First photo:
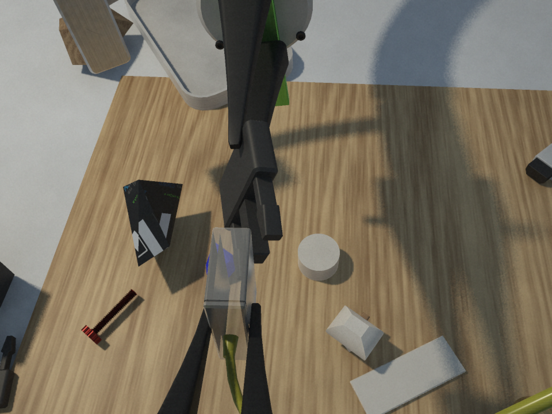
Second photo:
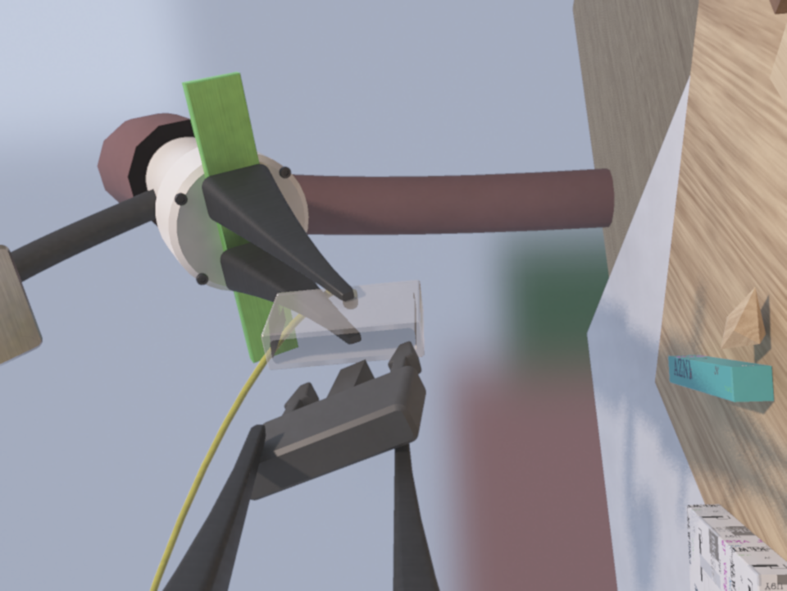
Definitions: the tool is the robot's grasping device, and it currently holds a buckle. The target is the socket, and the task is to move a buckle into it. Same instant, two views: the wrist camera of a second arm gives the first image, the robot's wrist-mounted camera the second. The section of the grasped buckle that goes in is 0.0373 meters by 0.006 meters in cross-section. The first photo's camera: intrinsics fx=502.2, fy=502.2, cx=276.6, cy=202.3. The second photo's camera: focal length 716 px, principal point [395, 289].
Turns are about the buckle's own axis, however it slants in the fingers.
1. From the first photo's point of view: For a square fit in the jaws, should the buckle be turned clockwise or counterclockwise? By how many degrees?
counterclockwise, 26°

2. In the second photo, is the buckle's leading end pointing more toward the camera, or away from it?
away

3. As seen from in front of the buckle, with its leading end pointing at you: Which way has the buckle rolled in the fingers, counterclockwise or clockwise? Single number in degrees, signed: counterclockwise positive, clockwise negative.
-26

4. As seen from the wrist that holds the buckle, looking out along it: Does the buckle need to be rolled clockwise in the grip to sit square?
yes
